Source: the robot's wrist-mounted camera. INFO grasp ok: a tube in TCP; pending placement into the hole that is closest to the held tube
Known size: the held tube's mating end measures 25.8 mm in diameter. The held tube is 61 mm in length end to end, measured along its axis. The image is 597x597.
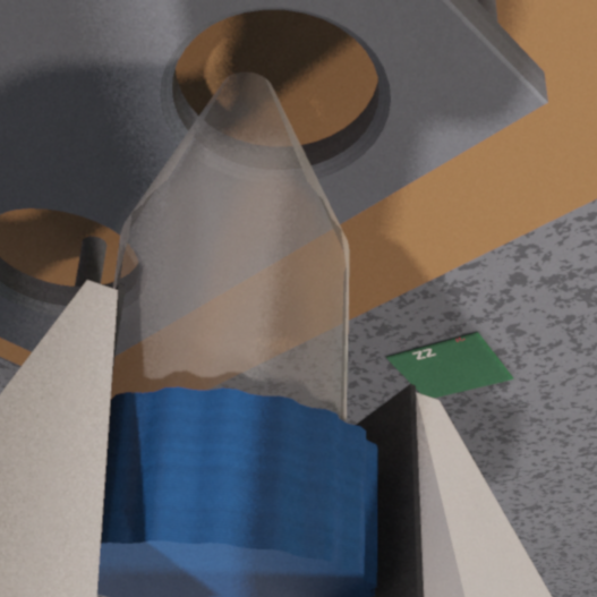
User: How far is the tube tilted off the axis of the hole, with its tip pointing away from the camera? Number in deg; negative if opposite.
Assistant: -6
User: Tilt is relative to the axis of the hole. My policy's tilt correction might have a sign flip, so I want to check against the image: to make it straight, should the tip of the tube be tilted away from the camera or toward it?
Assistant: The tip should be tilted away from the camera.
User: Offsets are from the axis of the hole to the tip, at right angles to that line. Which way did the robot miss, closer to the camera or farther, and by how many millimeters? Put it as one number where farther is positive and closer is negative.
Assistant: -3.6 mm
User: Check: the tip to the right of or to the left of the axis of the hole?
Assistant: left
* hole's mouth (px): (274, 105)
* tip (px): (246, 91)
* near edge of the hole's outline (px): (282, 18)
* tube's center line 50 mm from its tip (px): (217, 478)
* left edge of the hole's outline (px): (171, 98)
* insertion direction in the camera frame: [0.06, -0.88, 0.47]
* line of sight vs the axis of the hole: 44 degrees
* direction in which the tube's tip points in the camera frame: [0.06, -0.92, 0.38]
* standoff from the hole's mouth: 1.7 mm
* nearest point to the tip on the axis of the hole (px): (274, 115)
